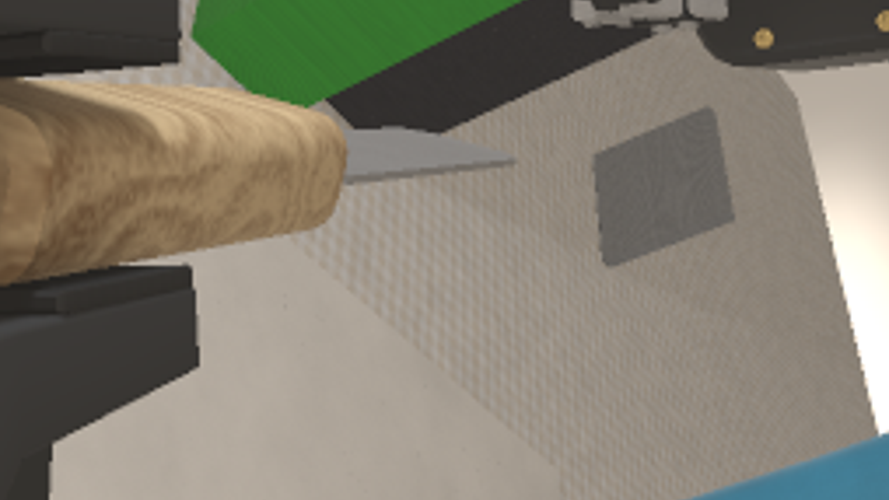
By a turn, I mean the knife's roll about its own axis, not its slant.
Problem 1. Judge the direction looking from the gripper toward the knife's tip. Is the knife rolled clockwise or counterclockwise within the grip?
clockwise
